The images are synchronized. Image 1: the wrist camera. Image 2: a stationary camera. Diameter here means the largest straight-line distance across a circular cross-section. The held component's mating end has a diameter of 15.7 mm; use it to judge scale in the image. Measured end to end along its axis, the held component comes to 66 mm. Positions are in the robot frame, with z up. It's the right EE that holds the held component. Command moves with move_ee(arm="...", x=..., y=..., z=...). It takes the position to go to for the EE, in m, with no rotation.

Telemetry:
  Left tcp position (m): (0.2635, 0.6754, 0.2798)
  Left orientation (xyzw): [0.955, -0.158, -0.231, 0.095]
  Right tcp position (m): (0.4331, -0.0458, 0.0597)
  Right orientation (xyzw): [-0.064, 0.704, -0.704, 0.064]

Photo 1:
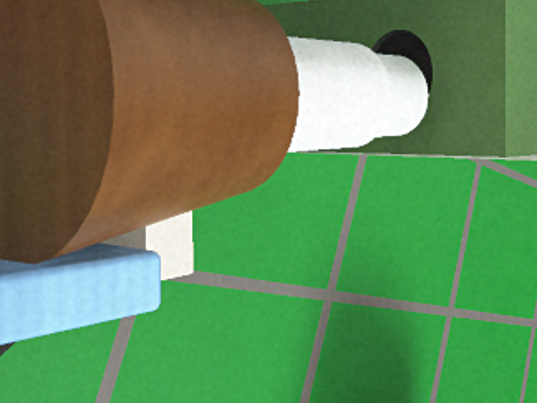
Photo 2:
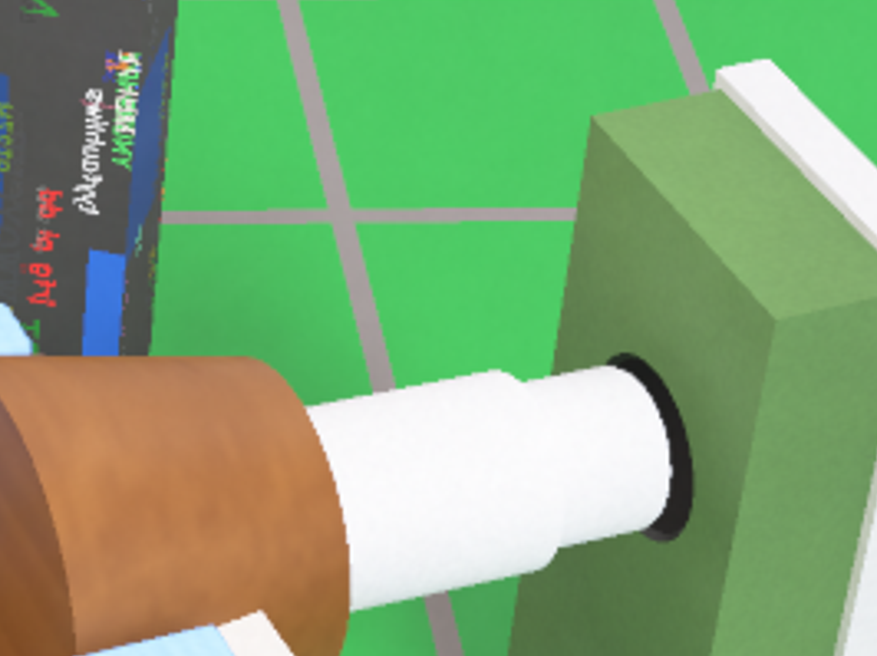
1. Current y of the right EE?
-0.0458 m

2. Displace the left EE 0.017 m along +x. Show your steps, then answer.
Now at (0.2635, 0.6754, 0.2798)
Move by (0.0170, 0.0000, 0.0000)
x: 0.2635 + 0.0170 = 0.2805
y: 0.6754 + 0.0000 = 0.6754
z: 0.2798 + 0.0000 = 0.2798
=> move_ee(arm="left", x=0.2805, y=0.6754, z=0.2798)
